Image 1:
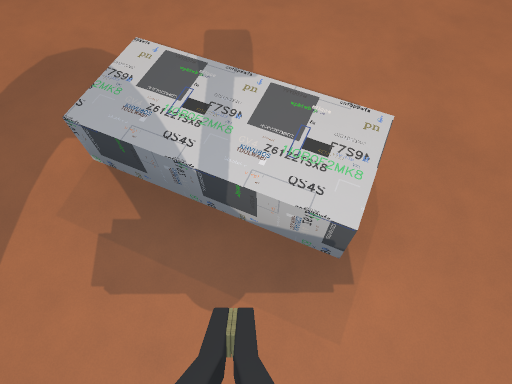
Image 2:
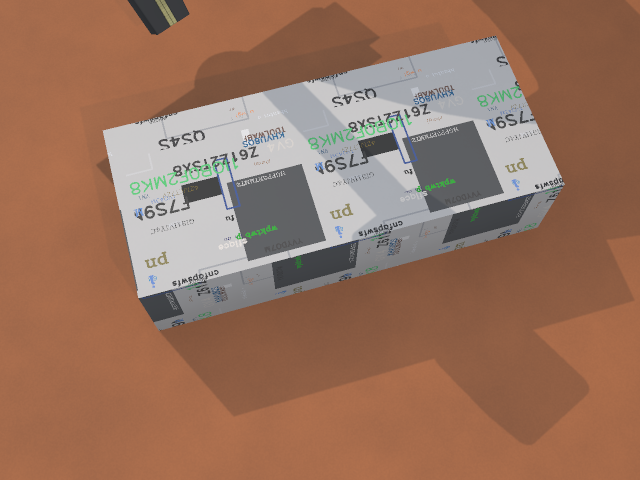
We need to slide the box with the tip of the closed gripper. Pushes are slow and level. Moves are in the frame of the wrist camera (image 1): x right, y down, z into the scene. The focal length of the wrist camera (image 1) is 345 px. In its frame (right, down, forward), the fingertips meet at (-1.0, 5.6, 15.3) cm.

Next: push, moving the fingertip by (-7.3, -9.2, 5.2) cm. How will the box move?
It slides, and turns clockwise by about 10° (seen from above).
